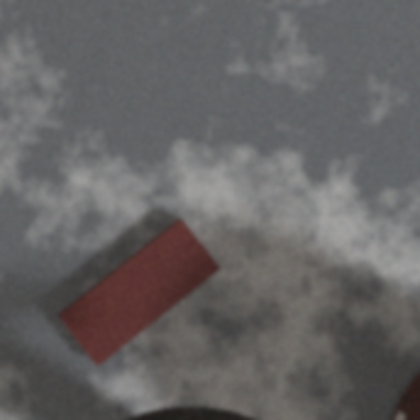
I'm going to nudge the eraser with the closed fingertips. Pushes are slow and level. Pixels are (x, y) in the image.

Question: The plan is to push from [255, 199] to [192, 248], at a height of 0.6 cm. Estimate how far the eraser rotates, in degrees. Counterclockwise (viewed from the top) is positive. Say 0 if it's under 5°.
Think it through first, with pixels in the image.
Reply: In the image, it goes mostly left.
The center of mass is at [139, 291].
The push's line passes through the center of mass.
Pushing left, through the center of mass, slides it with almost no turn.
Answer: 0
